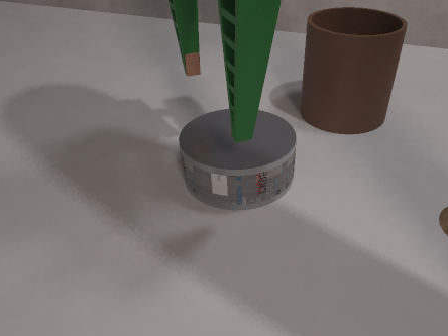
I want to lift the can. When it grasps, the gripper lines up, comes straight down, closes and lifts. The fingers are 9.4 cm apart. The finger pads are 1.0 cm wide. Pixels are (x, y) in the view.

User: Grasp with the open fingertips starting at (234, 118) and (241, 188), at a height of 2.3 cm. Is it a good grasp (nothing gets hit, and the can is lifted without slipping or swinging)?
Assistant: Yes
